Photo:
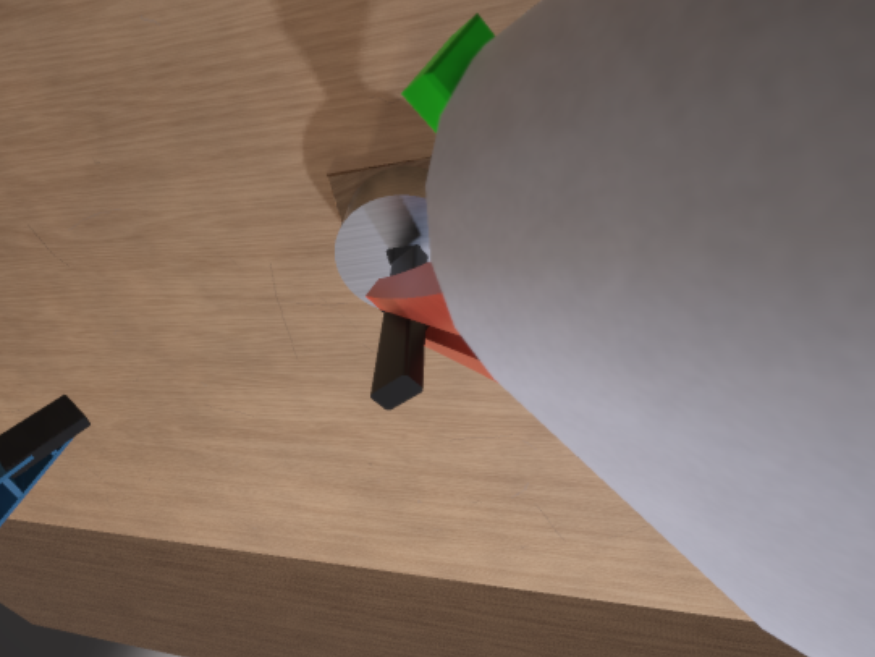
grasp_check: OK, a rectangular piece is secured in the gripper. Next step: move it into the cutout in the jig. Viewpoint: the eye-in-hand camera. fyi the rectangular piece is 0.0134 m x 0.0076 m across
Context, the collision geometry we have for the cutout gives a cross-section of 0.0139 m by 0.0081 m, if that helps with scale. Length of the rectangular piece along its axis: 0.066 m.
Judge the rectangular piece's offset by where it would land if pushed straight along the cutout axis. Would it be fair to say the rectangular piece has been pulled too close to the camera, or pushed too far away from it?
pulled

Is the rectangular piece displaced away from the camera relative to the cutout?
No

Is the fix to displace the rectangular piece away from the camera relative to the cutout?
Yes

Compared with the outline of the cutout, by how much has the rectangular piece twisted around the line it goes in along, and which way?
Anticlockwise, 32°.

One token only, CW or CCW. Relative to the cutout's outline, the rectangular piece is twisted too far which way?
CCW

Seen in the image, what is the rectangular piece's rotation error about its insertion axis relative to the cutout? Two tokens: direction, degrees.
anticlockwise 32

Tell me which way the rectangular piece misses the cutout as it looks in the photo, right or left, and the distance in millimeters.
Right, 2 millimeters
